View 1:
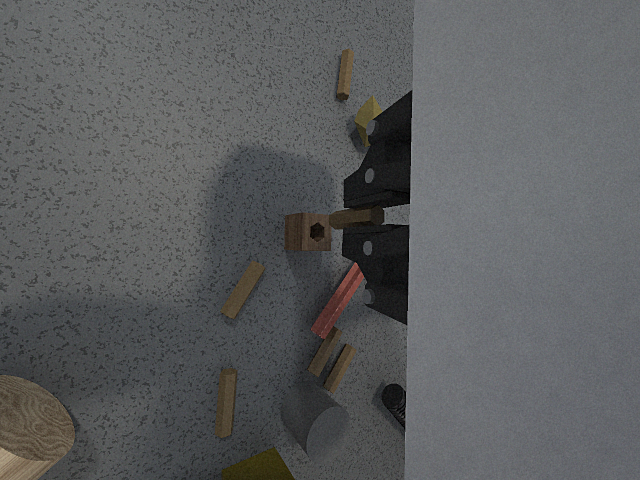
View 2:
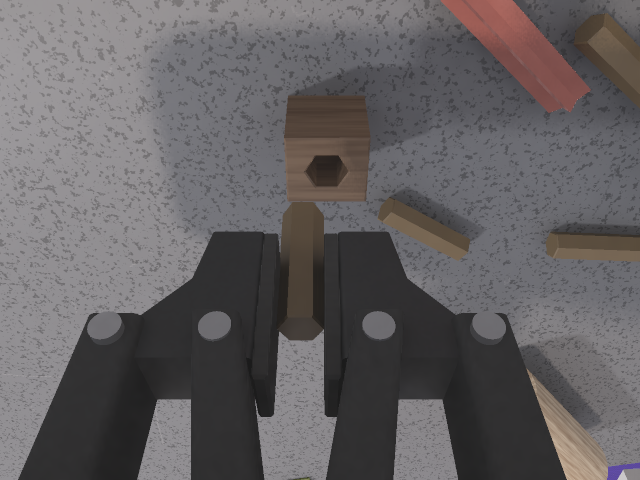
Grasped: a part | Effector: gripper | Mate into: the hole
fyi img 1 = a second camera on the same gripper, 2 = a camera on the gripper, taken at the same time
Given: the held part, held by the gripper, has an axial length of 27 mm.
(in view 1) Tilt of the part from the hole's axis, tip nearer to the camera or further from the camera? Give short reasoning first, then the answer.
Tip at x=335, y=220
20 mm back along its center line: x=364, y=217
If it were straight, that would be at x=367, y=217
The difference has a component of 2.7 px nearer to the camera
At about 2.0 px/mm, that's 2.7 / 2.0 = 1.4 mm
Its tail end leans asin(1.4 / 20) = 4° that way, so its tip points further from the camera
Answer: Further
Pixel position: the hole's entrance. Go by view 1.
x=317, y=232
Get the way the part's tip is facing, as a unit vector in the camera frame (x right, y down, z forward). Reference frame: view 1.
[-0.49, -0.01, 0.87]
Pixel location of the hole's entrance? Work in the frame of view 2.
x=327, y=172
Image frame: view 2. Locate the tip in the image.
x=303, y=214
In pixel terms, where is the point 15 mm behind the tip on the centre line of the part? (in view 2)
x=301, y=272
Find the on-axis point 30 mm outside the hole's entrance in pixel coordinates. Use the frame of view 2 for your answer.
x=329, y=270
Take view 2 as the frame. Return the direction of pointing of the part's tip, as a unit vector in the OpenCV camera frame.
[-0.01, -0.72, 0.70]
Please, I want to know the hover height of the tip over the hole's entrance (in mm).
14.2
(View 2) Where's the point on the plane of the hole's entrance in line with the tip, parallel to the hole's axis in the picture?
x=304, y=172
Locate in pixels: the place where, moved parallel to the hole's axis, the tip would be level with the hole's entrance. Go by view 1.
x=317, y=222
